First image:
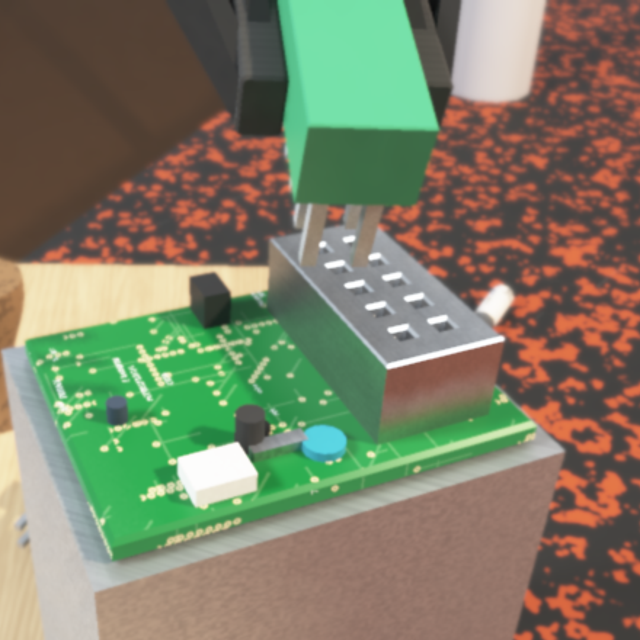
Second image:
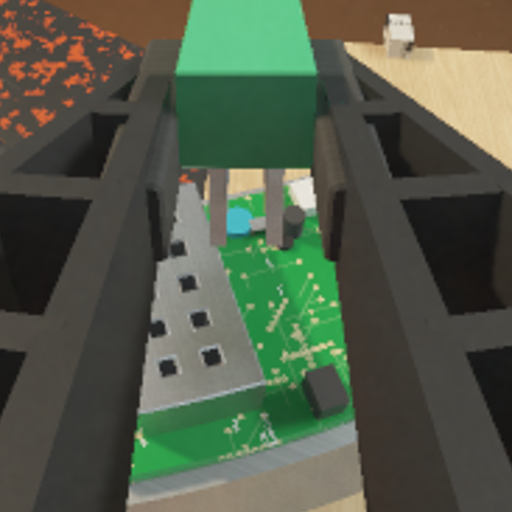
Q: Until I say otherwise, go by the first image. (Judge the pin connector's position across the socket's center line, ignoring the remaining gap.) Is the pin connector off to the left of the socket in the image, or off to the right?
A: It's off to the left.

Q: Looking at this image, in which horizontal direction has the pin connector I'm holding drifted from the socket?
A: To the left.

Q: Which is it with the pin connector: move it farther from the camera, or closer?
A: Move it farther from the camera, 11.4 mm.

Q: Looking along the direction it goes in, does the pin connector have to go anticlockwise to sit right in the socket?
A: Yes

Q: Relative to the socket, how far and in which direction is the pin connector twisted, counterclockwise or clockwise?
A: It's twisted 18.3° clockwise.

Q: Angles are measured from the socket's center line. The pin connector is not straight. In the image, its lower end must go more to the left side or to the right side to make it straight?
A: right

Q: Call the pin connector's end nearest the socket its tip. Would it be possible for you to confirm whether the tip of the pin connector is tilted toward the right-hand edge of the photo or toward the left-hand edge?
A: It is tilted toward the left-hand edge.

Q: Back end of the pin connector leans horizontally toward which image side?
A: Right

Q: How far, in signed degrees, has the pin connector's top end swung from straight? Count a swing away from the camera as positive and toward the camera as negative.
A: -16.9°

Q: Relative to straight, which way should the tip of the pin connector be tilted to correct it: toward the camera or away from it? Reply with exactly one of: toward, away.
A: toward
